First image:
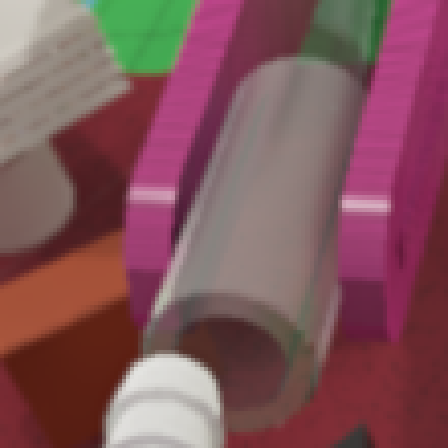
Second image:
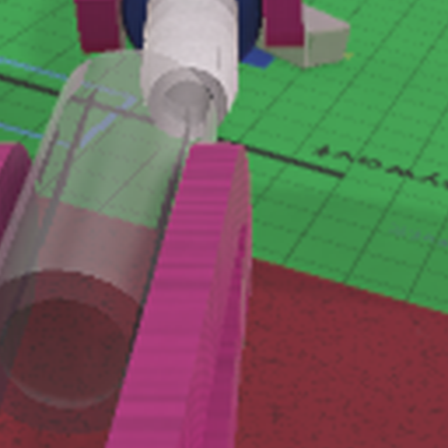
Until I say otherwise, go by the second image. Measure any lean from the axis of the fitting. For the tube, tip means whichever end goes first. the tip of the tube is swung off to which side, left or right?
right
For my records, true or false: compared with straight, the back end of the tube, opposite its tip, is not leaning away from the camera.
False
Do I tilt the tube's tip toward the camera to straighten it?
No.
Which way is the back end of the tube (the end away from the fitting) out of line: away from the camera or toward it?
Away from the camera
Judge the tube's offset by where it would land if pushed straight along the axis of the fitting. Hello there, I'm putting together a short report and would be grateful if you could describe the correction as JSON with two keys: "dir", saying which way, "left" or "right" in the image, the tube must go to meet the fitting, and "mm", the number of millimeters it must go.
{"dir": "right", "mm": 4.7}
